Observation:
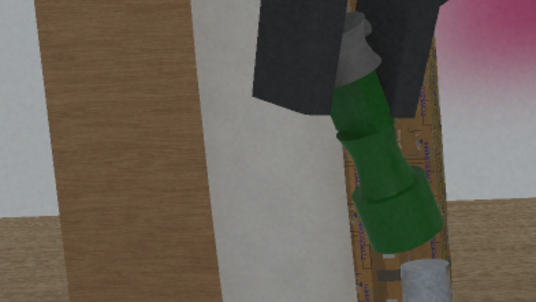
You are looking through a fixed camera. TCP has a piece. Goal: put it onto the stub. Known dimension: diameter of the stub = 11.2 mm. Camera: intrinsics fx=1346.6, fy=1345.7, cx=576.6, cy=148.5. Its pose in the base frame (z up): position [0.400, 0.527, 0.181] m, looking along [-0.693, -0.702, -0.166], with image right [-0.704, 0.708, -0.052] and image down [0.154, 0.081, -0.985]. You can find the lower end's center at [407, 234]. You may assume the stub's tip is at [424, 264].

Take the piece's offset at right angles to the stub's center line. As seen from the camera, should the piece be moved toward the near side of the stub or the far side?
far

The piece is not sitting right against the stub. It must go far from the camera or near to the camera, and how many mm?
Far from the camera, by 2.1 mm.

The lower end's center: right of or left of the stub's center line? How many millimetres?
3.3 mm left

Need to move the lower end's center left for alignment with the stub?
No

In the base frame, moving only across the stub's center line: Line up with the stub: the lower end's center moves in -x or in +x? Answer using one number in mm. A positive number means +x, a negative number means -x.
-3.9

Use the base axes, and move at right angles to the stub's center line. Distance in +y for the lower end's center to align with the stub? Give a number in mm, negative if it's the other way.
0.3

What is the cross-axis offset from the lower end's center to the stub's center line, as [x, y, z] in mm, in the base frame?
[-3.9, 0.3, 0.0]

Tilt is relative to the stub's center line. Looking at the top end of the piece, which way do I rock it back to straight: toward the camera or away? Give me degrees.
Away from the camera, 13.0°
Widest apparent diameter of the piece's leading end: 76 px
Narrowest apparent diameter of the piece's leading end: 31 px
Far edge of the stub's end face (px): [424, 259]
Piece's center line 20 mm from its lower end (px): [377, 157]
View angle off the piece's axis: 65.4°
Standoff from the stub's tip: 7.9 mm
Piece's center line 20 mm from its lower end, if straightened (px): [401, 147]
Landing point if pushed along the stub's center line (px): [410, 268]
